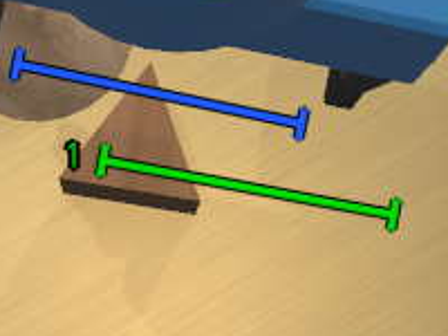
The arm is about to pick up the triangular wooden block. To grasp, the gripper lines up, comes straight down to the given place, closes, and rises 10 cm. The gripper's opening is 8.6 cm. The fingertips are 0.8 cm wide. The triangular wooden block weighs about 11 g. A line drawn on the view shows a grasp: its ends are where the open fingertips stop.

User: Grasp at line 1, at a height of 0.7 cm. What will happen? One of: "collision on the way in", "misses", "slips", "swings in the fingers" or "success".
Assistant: collision on the way in
